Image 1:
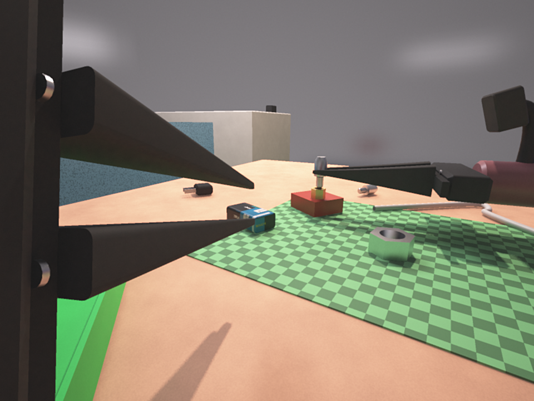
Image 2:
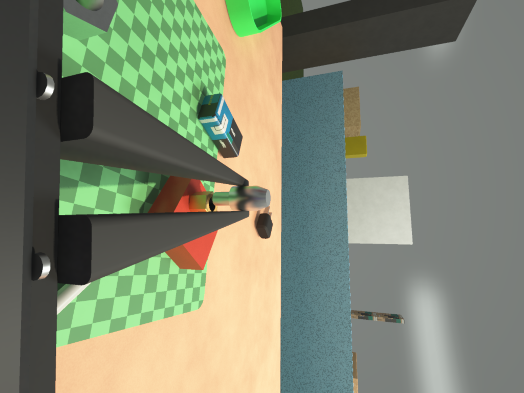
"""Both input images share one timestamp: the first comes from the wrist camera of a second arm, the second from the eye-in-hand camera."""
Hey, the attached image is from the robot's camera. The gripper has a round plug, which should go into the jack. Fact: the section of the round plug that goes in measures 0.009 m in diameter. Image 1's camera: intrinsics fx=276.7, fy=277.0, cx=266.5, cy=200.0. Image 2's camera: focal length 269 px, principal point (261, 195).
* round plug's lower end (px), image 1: (319, 187)
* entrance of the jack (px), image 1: (318, 188)
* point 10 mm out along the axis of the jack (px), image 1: (319, 180)
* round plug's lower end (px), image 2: (214, 198)
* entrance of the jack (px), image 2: (212, 204)
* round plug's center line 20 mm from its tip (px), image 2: (242, 198)
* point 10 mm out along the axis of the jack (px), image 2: (226, 203)
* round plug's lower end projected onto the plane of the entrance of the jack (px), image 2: (211, 198)
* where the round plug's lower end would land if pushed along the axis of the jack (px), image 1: (319, 188)

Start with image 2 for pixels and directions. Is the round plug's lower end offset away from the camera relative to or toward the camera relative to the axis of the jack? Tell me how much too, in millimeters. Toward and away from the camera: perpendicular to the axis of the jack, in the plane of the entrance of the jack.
1.4 mm toward

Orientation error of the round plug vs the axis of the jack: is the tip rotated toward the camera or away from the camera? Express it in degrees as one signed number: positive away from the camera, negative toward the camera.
0
